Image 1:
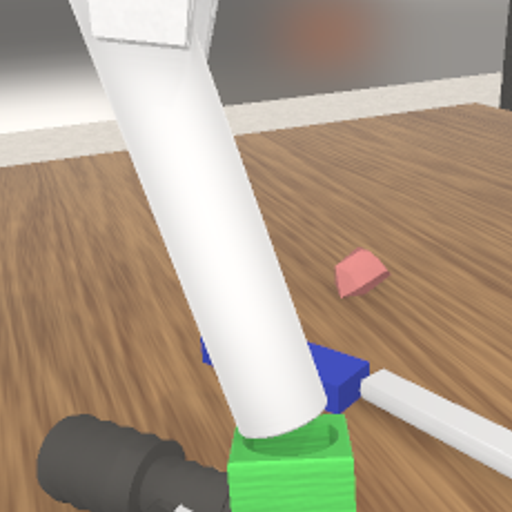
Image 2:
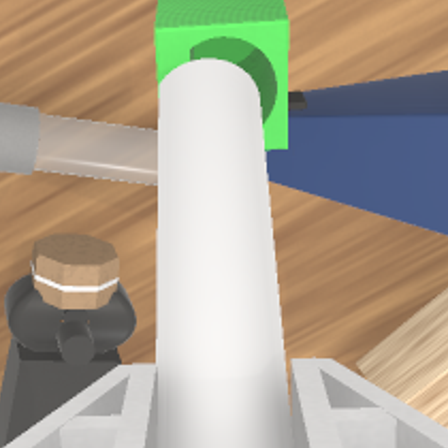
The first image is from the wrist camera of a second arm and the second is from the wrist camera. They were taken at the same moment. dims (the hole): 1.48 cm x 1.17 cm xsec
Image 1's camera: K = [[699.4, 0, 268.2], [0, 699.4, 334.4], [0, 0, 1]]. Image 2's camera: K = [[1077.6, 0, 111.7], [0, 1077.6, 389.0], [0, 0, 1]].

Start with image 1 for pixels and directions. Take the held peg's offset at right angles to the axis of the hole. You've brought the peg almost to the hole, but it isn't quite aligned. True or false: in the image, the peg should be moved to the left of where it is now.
False
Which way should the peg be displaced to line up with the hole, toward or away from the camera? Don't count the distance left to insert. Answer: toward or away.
toward
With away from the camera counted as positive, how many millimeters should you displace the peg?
-2 mm
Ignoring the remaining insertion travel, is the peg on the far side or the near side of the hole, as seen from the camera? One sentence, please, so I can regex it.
It is on the far side.
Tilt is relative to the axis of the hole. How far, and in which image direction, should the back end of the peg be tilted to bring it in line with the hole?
16° to the right
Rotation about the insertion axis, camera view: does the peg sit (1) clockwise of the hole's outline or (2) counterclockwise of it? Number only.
2
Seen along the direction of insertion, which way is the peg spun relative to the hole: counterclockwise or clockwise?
It's spun counterclockwise.
